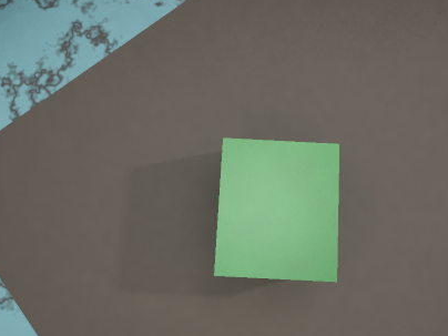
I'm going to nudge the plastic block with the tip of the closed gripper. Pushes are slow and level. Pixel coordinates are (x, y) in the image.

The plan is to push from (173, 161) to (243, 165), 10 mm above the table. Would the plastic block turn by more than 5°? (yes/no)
yes
